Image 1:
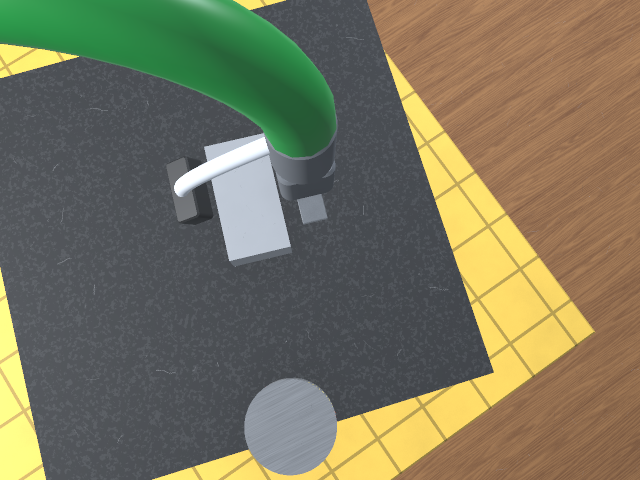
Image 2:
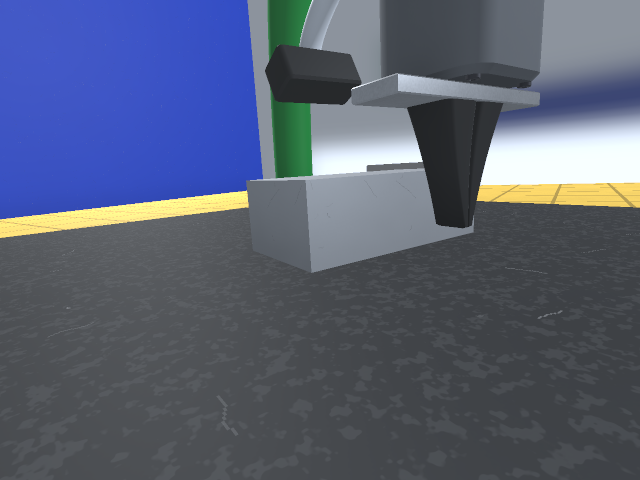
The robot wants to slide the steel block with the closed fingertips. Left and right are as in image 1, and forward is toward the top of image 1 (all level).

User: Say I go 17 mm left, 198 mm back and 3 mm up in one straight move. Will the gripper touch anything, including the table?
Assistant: Yes
